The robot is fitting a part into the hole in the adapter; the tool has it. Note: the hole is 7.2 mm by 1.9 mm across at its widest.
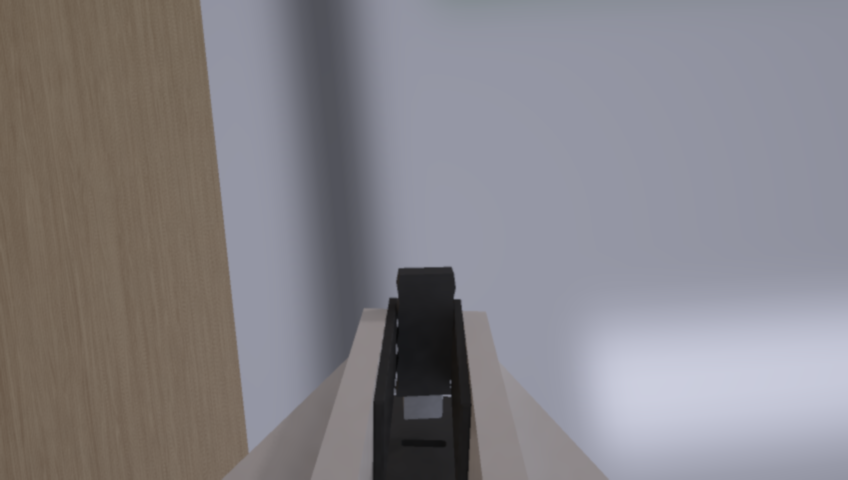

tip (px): x=422, y=416
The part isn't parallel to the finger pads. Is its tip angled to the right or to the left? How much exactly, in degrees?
0°
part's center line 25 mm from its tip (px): x=426, y=275
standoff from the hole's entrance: 3 mm
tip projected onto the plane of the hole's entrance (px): x=422, y=429
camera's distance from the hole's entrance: 12.6 cm
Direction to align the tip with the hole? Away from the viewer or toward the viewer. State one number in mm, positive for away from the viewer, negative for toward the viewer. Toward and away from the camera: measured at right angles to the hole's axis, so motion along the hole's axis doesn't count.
-4
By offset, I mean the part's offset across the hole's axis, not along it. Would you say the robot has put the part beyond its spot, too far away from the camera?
Yes
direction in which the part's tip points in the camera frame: [-0.02, 0.93, 0.36]
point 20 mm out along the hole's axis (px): x=426, y=331
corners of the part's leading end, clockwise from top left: x=402, y=415, x=441, y=414, x=442, y=417, x=403, y=419
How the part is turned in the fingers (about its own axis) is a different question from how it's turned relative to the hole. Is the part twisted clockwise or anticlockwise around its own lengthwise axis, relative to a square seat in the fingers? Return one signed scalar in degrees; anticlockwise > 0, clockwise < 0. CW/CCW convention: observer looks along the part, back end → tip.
7
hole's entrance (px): x=423, y=443
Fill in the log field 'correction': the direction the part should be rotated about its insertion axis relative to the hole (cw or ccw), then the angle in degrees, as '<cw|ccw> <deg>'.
cw 7
